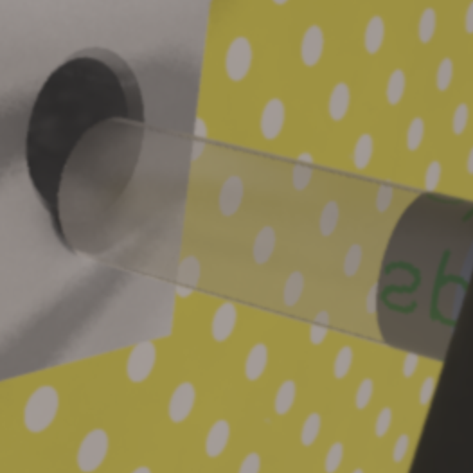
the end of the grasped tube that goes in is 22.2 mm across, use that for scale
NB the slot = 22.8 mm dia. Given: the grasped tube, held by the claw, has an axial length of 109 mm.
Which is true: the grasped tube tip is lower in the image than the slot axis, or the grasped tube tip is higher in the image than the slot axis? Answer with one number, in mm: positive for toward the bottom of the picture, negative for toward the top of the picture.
7
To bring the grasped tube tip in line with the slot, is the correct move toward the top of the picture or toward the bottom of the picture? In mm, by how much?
7 mm up
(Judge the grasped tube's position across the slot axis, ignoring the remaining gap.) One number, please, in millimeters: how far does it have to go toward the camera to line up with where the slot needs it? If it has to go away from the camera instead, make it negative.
+5 mm
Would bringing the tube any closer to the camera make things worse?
No
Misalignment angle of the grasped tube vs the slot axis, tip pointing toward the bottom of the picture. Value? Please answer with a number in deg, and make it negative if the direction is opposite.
1
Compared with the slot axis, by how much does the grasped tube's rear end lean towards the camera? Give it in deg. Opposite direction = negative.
1
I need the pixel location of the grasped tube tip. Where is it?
[104, 189]
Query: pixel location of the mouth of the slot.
[88, 136]
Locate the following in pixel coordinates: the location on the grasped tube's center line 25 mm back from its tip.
[240, 224]
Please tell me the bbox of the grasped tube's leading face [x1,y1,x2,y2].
[58, 124, 145, 252]
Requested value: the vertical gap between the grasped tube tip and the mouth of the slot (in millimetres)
1
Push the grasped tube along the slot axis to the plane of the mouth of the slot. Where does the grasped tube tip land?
[97, 187]
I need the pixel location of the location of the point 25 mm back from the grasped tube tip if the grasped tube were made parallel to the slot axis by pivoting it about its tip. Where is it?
[242, 226]
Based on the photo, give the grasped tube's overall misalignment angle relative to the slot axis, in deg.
1
